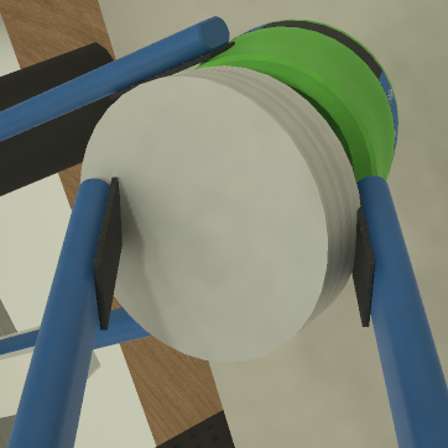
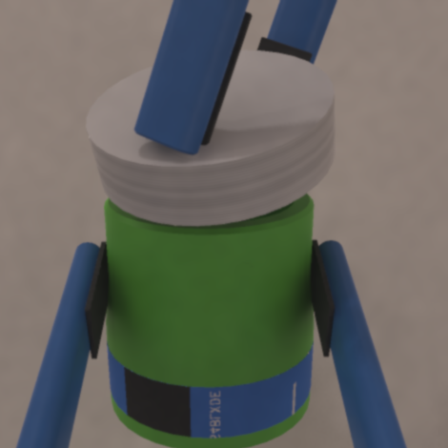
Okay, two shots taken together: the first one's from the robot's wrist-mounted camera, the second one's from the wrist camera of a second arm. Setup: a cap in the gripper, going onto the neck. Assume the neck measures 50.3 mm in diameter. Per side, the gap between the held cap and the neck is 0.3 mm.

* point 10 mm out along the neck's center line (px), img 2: (208, 155)
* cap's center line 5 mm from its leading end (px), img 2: (213, 138)
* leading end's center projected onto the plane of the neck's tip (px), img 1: (245, 189)
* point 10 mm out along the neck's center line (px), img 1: (243, 190)
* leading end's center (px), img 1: (234, 204)
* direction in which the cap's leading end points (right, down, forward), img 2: [0.13, 0.76, 0.64]

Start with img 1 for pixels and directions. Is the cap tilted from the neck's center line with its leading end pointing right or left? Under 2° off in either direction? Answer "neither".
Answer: right
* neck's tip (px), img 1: (253, 177)
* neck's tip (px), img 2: (209, 196)
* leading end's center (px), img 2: (216, 157)
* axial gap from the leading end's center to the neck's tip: 10.2 mm
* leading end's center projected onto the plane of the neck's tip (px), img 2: (216, 199)

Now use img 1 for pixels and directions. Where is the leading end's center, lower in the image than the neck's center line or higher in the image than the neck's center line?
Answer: lower

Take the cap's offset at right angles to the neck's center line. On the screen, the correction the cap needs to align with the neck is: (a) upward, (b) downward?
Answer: (a) upward
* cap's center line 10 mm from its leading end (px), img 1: (206, 218)

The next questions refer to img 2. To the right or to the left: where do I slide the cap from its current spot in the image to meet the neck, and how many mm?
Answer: To the left, 1.8 mm

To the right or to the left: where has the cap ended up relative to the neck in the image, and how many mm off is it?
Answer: To the right, 1.8 mm

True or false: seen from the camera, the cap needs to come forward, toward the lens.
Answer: False
